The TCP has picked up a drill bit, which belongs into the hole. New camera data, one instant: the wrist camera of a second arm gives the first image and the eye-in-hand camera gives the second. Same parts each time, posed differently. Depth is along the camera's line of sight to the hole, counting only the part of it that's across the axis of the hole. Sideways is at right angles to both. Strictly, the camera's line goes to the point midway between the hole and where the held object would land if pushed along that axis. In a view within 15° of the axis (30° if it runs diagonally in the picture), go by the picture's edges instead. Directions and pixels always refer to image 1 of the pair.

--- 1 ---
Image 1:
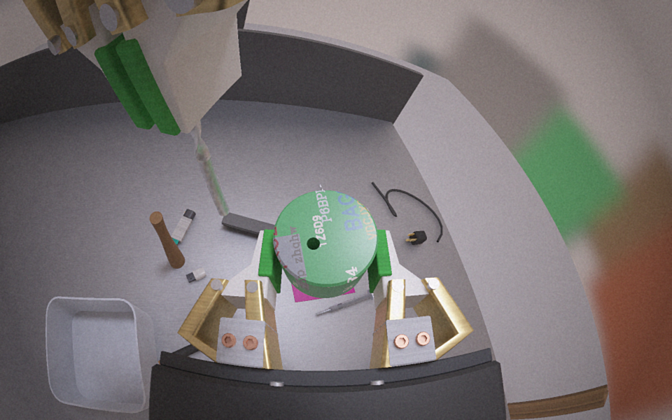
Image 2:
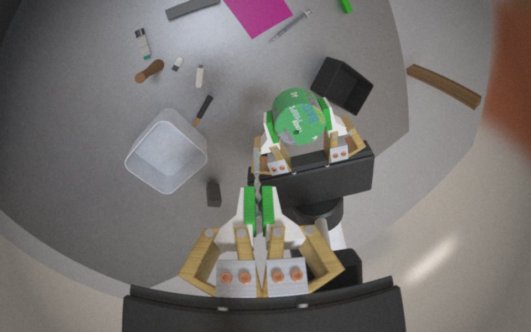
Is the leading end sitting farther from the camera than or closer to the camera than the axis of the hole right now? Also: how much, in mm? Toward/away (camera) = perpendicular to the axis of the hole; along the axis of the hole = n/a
18.7 mm farther

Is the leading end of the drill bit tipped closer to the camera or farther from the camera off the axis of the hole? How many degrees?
4 deg closer

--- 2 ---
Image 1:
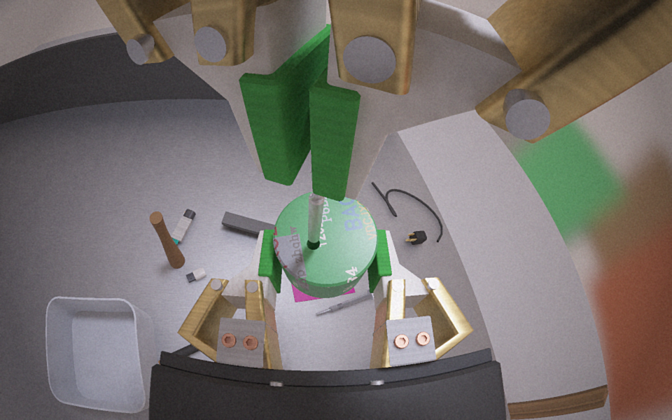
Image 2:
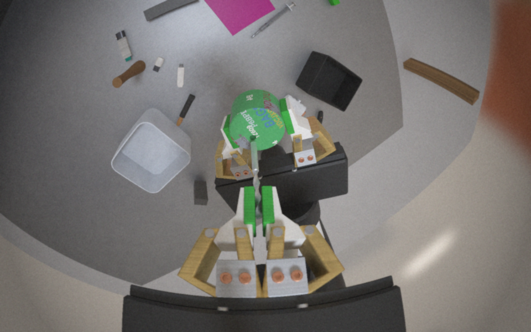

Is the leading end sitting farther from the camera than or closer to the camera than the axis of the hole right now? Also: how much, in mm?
0.1 mm closer

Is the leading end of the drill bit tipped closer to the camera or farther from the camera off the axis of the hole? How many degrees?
0 deg

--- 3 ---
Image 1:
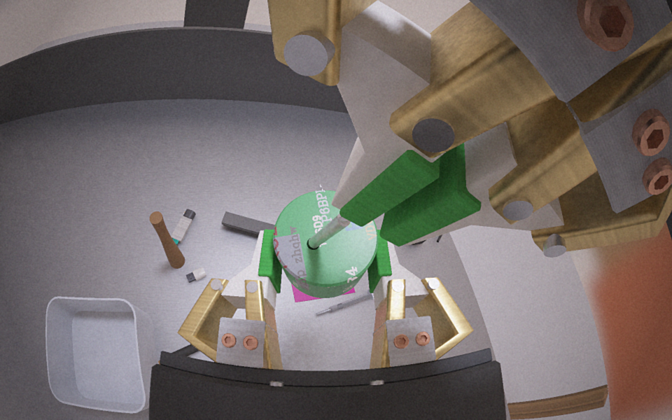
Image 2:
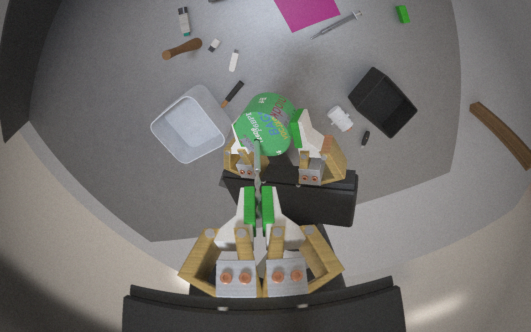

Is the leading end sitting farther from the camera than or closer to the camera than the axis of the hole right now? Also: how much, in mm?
0.0 mm

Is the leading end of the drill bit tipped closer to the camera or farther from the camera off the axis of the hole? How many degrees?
7 deg farther

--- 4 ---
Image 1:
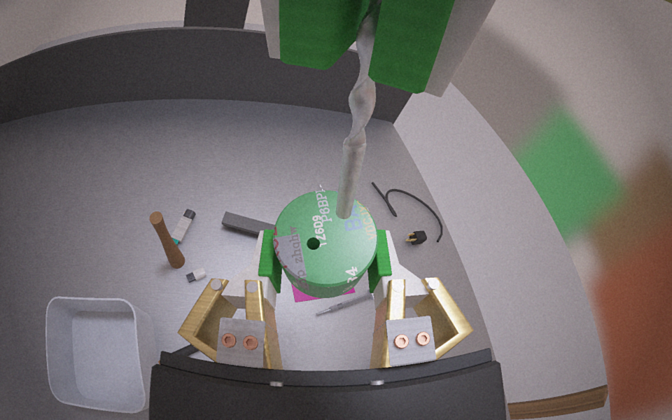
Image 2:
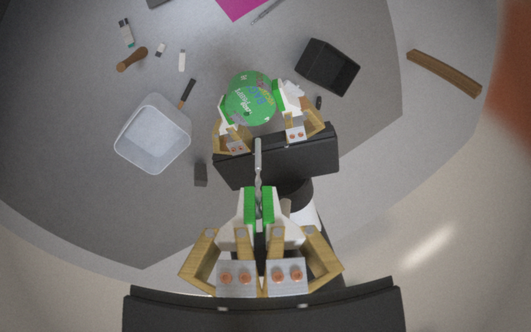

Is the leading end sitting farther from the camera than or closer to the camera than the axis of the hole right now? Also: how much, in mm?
2.0 mm closer

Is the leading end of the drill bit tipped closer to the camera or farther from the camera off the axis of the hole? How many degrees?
0 deg
